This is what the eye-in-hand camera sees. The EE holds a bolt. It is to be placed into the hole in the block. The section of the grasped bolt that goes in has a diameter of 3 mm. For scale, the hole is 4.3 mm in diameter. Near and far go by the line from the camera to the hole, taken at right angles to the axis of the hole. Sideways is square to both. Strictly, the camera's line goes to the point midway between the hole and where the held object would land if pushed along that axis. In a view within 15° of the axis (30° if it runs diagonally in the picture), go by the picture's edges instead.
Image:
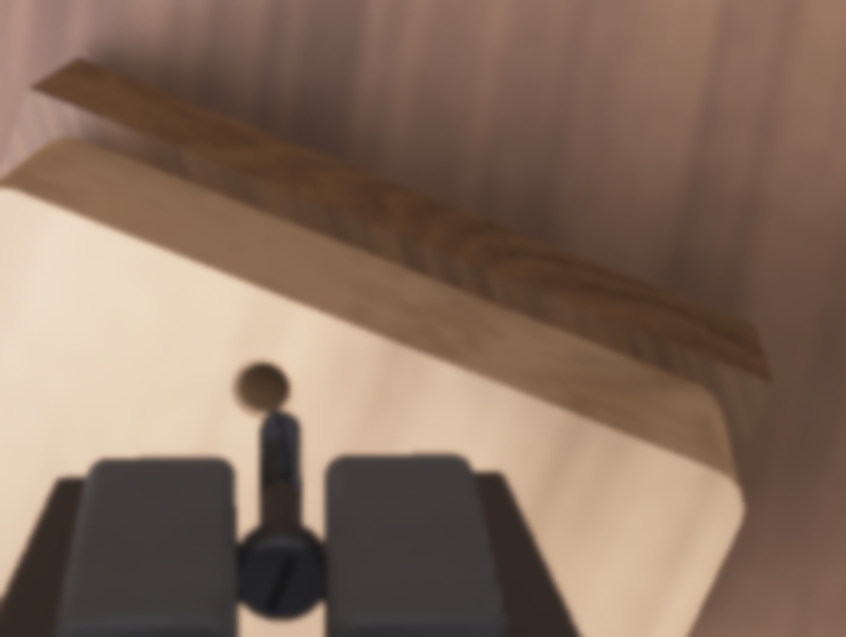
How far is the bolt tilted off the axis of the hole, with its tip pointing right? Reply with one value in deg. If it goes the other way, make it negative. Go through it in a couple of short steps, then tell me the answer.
Tip at (280, 428)
20 mm back along its center line: (281, 577)
If it were straight, that would be at (229, 547)
The difference has a component of 59.7 px right
At about 16.94 px/mm, that's 59.7 / 16.94 = 3.5 mm
Its rear end leans asin(3.5 / 20) = 10° that way, so its tip points left
Answer: -10
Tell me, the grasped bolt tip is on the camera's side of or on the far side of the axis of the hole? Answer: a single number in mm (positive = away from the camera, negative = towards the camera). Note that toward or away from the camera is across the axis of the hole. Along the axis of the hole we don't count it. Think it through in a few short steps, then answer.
Tip at (280, 428), hole at (263, 389)
Gap along the axis ≈ 16.7 mm
Pushed straight in, it lands at (311, 353)
Its miss has a component of 52.2 px towards the camera
Scale that way ≈ 12.03 px/mm
Offset = 52.2 / 12.03 = 4.3 mm
Answer: -4.3
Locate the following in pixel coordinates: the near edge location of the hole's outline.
(274, 366)
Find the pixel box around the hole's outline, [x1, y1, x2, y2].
[237, 363, 290, 414]
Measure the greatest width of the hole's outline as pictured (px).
54
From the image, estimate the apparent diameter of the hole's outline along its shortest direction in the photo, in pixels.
50
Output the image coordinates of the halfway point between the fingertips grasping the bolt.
(281, 554)
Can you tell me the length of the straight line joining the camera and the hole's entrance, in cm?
14.8 cm
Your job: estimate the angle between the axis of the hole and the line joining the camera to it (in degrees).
21
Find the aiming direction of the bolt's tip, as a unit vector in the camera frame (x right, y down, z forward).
[-0.03, -0.33, 0.94]
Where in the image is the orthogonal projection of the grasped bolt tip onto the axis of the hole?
(226, 467)
